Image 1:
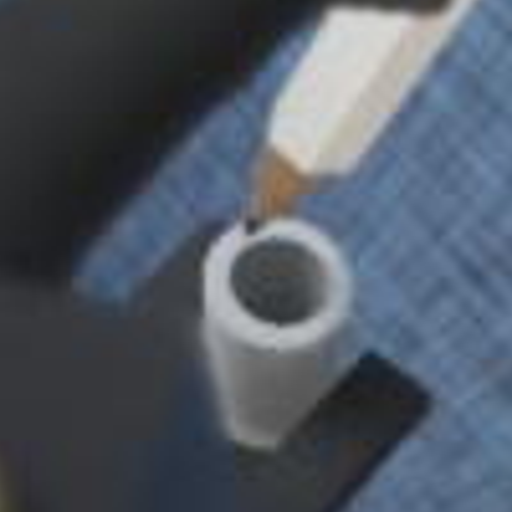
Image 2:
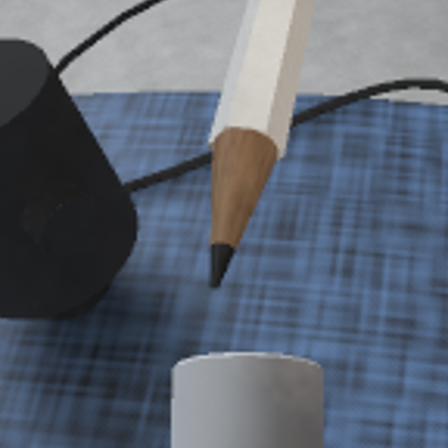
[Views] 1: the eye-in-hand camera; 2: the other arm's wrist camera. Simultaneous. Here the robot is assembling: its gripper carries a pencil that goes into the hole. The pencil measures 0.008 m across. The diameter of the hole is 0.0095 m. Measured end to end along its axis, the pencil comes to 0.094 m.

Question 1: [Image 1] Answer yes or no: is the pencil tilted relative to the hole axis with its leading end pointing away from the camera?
No
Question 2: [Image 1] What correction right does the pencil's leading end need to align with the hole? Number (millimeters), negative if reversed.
3.4
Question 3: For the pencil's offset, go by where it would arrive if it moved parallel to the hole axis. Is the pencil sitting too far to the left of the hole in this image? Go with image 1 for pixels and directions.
Yes
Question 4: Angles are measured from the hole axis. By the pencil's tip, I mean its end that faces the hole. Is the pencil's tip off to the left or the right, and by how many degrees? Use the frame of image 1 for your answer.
The left, 15.3°
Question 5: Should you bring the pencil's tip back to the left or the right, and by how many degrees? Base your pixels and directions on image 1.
The right, 15.3°
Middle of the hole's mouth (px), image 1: [279, 281]
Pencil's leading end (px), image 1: [246, 235]
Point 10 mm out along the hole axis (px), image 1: [285, 235]
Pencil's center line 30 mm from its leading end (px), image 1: [374, 44]
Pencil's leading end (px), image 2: [214, 287]
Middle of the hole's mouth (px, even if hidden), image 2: [248, 367]
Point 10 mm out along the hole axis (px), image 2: [249, 266]
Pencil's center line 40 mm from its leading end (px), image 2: [277, 19]
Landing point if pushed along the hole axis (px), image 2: [213, 364]
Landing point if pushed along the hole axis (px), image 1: [244, 268]
